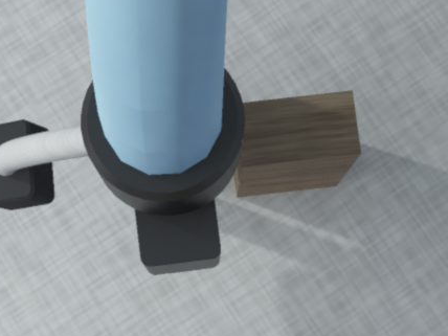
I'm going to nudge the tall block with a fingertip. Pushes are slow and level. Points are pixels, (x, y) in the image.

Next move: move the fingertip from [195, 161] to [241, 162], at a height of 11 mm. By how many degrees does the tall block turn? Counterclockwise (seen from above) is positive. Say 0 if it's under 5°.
0
